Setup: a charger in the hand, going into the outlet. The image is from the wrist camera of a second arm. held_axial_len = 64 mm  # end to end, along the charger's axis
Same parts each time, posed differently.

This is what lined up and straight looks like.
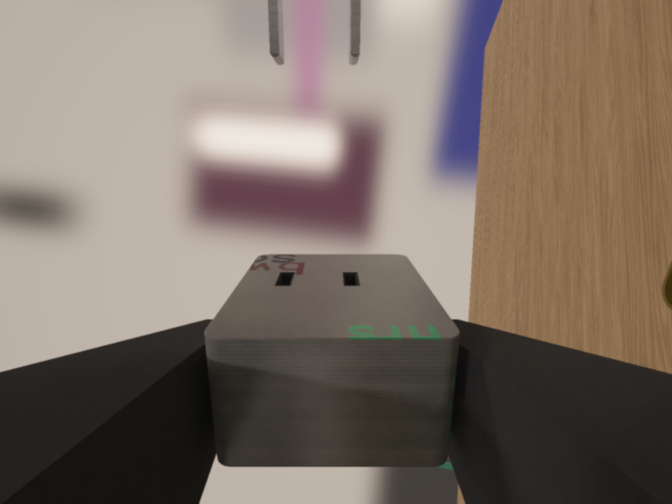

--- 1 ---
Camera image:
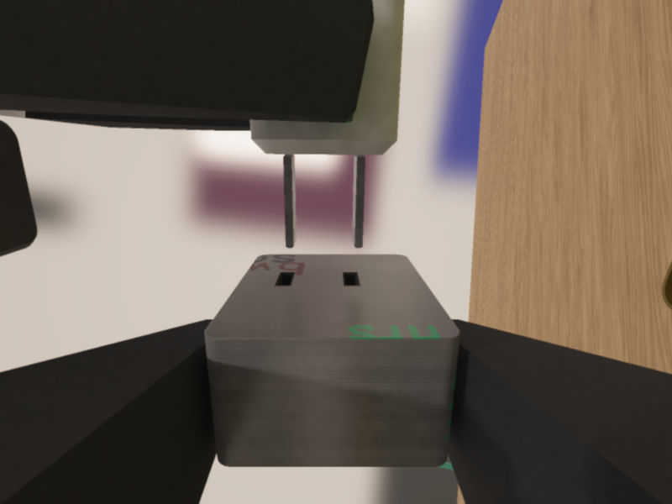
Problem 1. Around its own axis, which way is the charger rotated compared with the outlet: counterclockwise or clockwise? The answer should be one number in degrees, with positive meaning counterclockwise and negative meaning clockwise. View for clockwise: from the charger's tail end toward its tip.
1.1
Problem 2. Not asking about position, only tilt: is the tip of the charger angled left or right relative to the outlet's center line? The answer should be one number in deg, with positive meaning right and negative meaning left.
-0.4
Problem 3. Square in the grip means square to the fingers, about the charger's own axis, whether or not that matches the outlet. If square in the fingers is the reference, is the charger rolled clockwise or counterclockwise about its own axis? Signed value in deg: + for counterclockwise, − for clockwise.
0.0
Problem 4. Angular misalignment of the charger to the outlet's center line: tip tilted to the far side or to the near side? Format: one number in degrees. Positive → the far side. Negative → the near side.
0.5
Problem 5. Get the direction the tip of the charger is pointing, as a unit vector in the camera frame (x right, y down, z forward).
[-0.01, 0.96, 0.27]

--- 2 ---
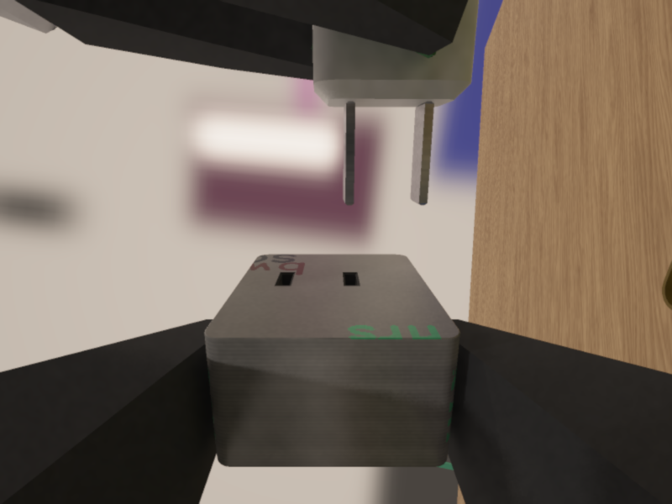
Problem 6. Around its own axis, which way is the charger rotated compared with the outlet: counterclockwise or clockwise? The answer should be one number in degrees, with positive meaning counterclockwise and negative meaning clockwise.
1.6
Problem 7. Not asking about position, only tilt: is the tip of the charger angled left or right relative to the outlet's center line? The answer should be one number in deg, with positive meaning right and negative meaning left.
0.0
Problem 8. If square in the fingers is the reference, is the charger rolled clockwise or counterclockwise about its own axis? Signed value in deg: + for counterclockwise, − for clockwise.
-10.0
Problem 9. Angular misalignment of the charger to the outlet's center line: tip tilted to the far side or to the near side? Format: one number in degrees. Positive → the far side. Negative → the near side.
0.0
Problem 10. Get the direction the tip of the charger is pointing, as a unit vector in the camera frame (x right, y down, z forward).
[0.00, 0.97, 0.26]
